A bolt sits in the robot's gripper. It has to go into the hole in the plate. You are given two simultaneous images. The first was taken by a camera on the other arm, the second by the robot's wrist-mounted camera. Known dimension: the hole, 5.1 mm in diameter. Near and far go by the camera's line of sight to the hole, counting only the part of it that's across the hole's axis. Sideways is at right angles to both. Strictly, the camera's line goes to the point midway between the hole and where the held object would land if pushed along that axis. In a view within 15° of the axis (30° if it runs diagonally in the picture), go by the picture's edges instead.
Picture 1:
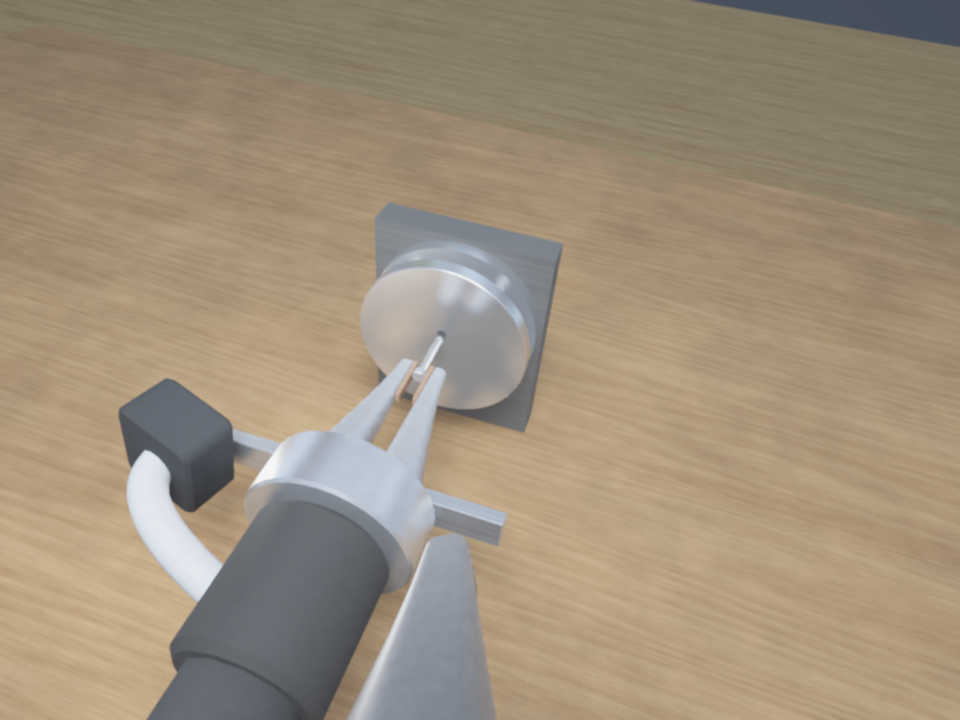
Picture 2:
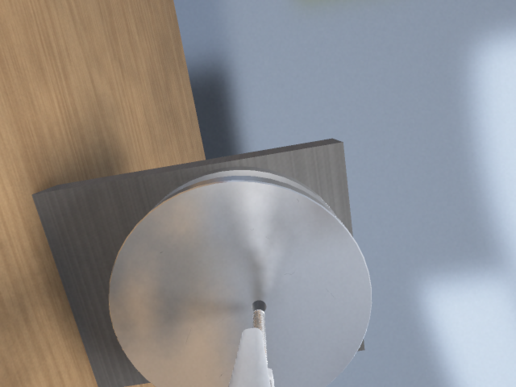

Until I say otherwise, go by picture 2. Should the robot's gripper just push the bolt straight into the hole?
Yes. It's lined up and straight, so guide it straight in.
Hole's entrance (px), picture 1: (441, 334)
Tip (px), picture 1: (439, 339)
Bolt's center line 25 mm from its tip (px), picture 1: (421, 371)
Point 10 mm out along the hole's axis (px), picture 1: (434, 346)
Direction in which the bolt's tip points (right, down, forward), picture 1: [0.30, -0.62, 0.73]
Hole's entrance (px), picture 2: (259, 306)
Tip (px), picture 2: (258, 314)
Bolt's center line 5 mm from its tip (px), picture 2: (259, 323)
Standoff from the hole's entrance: 3.8 mm
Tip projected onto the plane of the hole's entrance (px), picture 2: (258, 307)
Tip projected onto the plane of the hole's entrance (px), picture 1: (442, 335)
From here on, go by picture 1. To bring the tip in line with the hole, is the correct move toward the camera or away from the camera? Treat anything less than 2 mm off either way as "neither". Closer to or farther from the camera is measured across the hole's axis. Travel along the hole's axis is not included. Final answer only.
neither
